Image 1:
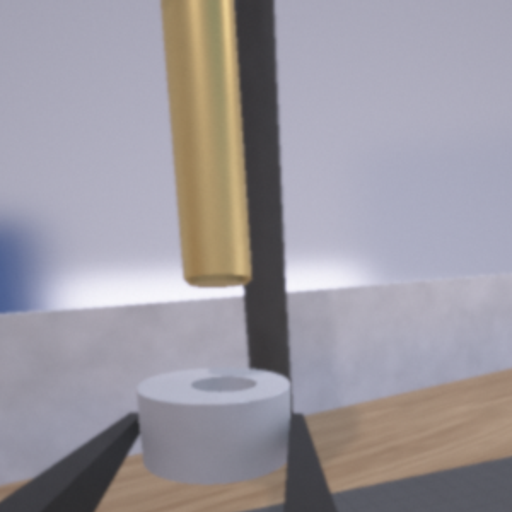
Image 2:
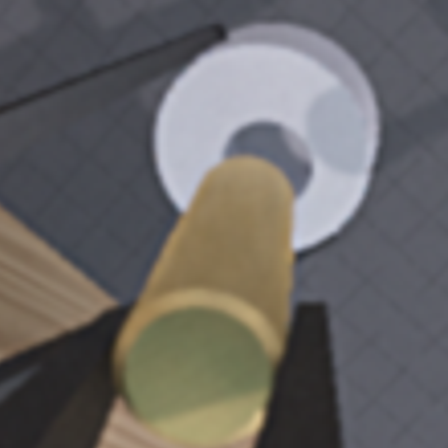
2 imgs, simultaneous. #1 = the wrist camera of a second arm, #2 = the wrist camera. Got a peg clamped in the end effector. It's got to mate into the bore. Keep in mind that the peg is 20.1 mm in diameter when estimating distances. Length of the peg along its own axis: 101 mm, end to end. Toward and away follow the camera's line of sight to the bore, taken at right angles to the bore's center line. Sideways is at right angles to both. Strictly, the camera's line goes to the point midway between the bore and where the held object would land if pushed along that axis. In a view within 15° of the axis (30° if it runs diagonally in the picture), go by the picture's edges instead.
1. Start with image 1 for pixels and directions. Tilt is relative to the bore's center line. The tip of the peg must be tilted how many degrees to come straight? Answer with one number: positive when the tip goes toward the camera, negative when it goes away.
-10°

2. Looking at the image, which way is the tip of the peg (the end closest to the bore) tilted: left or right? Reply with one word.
right

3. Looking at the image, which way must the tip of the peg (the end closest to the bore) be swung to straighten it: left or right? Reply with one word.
left

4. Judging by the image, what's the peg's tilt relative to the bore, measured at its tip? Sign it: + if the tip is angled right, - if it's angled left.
2°
